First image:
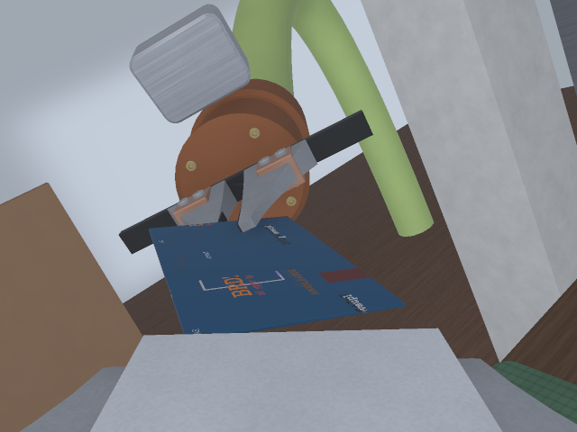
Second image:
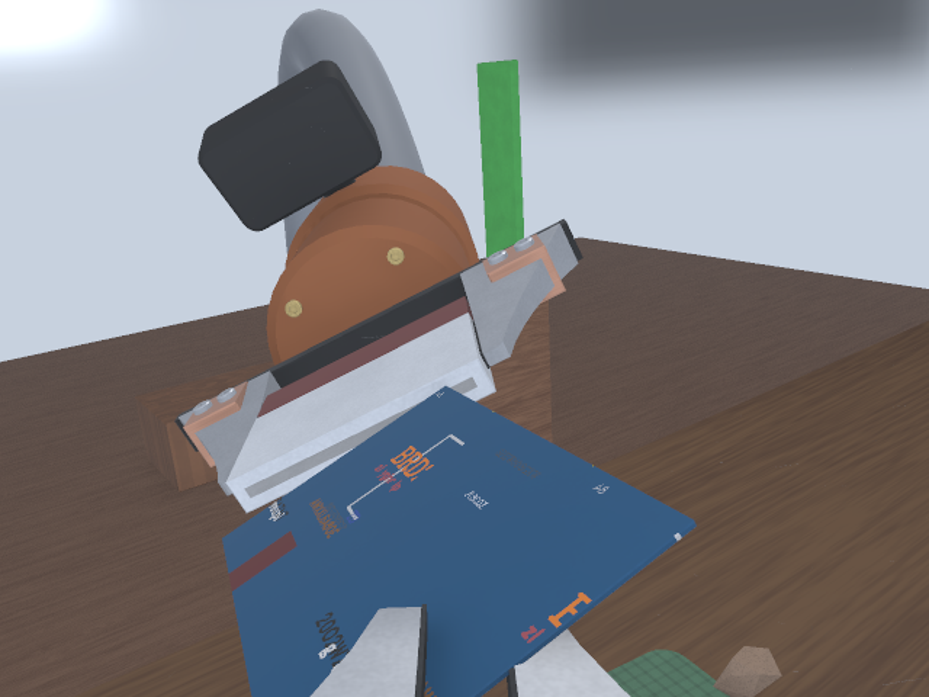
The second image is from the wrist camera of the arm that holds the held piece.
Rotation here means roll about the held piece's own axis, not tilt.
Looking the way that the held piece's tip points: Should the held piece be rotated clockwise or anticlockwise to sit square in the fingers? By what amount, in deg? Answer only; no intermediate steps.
clockwise, 29°
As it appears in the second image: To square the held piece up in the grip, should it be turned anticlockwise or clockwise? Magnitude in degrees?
clockwise, 29°
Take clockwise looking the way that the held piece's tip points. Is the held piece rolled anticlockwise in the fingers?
yes
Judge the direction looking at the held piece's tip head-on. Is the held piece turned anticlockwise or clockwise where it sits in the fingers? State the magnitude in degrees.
clockwise, 29°
